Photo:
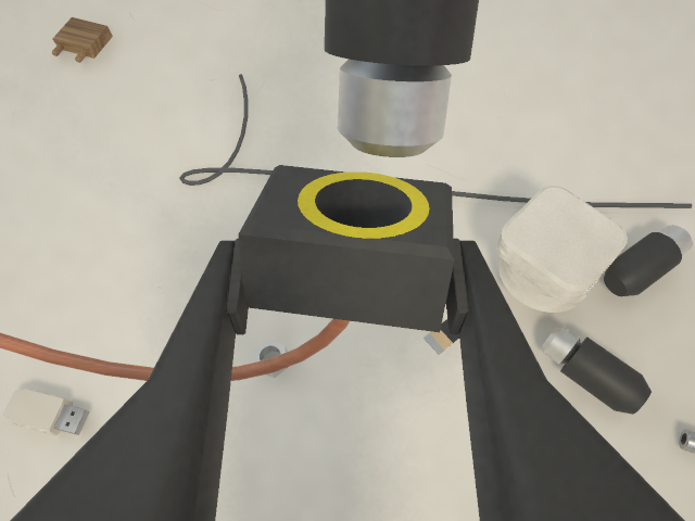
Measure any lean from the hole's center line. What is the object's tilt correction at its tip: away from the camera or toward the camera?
The tip needs 7° away from the camera.
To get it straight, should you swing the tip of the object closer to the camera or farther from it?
farther
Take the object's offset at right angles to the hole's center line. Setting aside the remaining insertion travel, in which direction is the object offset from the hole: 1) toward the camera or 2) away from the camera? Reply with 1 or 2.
1
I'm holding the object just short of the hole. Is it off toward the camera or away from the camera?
It's off toward the camera.
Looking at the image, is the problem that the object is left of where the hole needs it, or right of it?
It's right of it.
